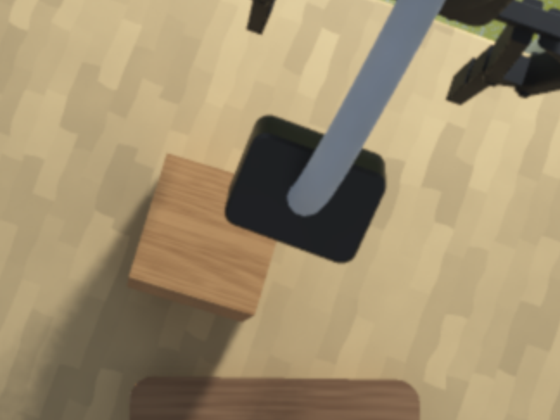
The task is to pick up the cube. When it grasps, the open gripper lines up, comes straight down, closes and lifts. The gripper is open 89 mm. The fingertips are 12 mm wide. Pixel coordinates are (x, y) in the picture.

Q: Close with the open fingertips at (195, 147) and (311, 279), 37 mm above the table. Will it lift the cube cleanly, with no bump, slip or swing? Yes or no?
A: No
